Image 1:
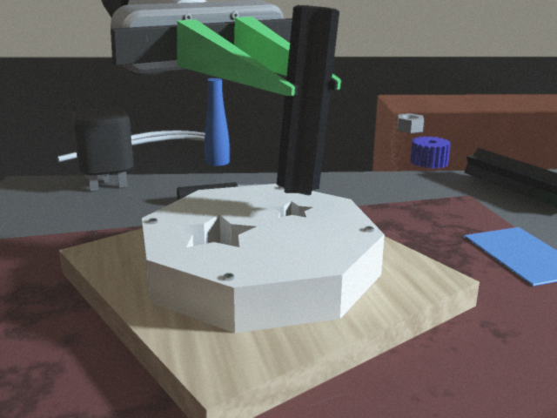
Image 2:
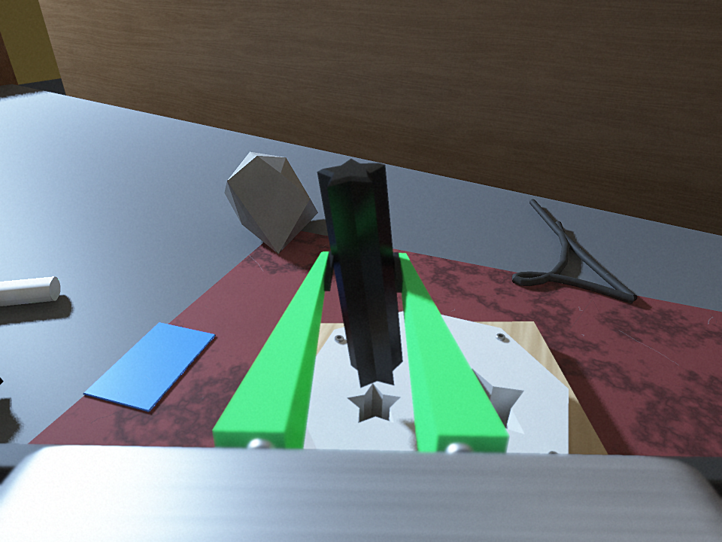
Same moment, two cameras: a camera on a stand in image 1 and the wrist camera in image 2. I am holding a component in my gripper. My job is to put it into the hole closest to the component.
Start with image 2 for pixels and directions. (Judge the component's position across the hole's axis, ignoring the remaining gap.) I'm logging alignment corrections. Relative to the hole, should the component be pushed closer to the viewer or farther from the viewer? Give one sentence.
It should be pushed closer to the viewer.
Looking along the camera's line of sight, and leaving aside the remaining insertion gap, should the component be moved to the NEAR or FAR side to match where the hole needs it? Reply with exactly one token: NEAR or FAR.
NEAR
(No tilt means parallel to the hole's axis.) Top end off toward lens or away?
toward
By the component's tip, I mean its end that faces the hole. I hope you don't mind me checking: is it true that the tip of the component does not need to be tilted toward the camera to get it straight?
No
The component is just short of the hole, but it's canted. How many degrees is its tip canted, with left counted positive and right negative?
-7°
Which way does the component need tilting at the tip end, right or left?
Left
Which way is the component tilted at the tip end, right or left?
Right
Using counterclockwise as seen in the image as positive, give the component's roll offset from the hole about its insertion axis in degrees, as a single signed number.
-3
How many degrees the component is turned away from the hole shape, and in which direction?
3° clockwise
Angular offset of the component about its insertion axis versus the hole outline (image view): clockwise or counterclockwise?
clockwise
